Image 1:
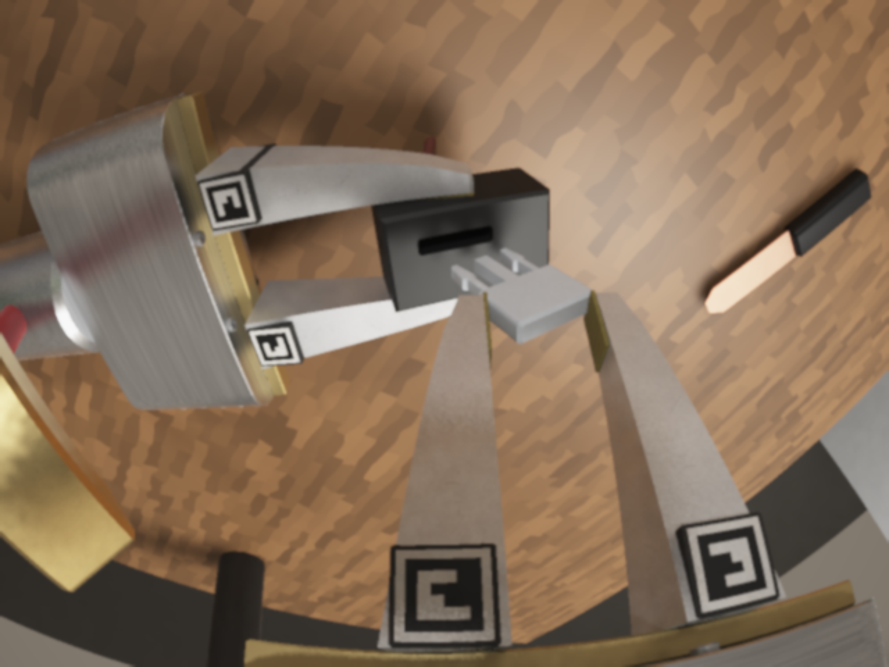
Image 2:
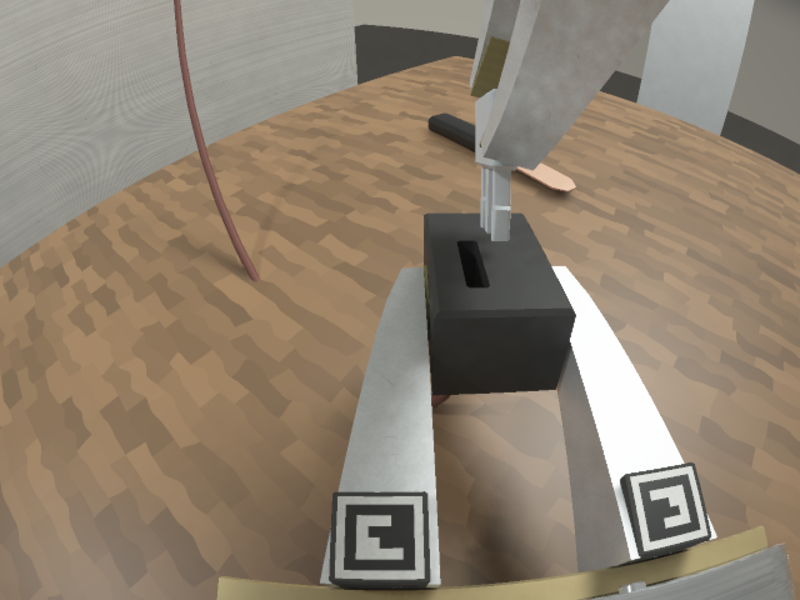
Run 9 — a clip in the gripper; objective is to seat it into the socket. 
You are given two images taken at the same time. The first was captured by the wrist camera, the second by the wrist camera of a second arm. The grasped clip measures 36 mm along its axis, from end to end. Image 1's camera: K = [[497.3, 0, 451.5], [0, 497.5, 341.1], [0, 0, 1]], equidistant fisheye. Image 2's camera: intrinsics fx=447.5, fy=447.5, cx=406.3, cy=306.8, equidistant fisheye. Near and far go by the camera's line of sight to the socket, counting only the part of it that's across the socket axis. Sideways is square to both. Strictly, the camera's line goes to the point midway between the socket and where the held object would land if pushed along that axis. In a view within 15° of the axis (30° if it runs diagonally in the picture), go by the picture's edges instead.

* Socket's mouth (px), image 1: (456, 240)
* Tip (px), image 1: (479, 262)
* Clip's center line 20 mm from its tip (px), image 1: (521, 290)
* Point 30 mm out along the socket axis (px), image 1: (489, 288)
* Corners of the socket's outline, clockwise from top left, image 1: (416, 239), (492, 224), (493, 241), (418, 256)
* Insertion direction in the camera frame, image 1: [-0.27, -0.57, 0.77]
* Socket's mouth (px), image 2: (472, 262)
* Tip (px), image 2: (493, 233)
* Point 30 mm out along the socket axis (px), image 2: (478, 148)
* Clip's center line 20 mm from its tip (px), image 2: (495, 156)
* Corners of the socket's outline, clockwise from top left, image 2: (456, 240), (476, 240), (490, 288), (466, 288)
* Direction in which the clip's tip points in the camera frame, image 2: [0.02, 0.94, 0.35]
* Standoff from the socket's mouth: 5.6 mm
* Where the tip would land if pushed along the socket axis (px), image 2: (492, 252)
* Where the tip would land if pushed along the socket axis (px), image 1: (473, 254)
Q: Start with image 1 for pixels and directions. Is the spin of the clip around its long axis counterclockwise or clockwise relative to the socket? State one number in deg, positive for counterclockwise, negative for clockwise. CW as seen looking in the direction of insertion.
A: -1
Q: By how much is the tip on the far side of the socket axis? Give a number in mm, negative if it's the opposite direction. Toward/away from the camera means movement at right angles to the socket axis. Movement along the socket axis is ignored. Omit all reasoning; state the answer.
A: 7.8
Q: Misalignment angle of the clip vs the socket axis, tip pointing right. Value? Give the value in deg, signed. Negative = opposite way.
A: -14
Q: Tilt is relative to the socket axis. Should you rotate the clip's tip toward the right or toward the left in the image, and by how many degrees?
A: Toward the right, 14°
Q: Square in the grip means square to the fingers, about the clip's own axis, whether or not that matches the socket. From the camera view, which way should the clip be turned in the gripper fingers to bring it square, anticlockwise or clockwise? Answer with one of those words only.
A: clockwise
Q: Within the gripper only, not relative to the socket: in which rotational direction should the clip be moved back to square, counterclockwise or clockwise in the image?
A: Clockwise
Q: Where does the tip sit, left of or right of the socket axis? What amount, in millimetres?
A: 1.9 mm right
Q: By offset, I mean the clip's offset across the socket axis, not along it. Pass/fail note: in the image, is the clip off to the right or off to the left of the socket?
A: Off to the right
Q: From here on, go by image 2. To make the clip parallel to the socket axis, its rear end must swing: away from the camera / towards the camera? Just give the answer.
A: Towards
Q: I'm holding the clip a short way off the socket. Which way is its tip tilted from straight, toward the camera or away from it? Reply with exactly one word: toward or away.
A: toward
